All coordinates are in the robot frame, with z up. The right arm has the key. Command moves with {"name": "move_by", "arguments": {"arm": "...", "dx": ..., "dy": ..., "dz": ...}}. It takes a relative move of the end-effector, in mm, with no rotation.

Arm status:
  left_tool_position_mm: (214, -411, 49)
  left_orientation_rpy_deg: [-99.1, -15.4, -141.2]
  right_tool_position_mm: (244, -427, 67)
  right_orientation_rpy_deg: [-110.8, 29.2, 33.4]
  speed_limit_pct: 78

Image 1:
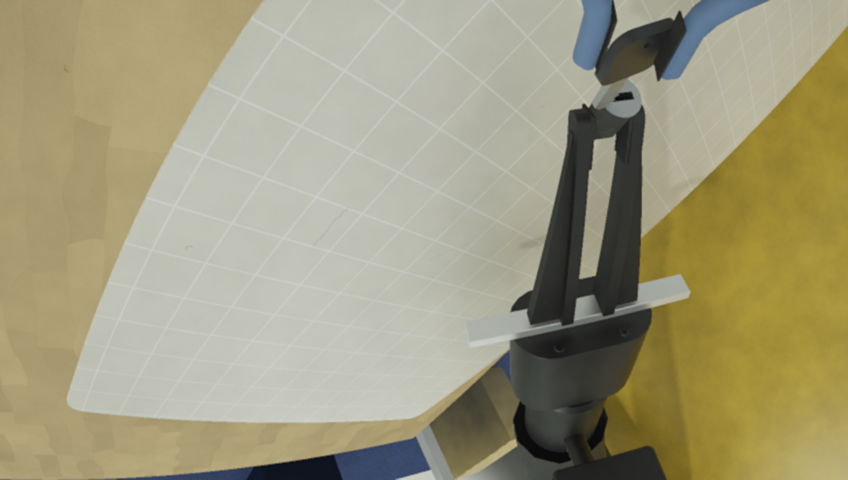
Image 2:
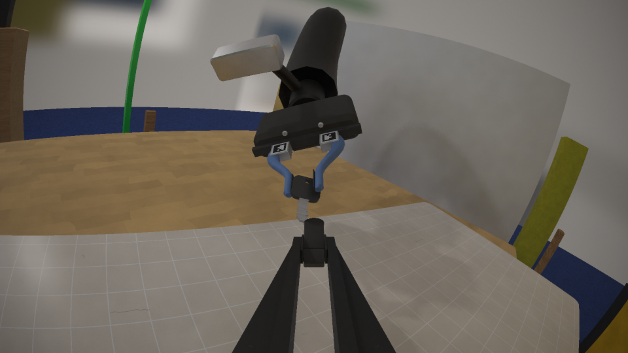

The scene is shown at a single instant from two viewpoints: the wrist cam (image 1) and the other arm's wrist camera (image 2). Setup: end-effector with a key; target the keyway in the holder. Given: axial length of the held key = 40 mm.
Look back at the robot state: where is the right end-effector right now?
(244, -427, 67)
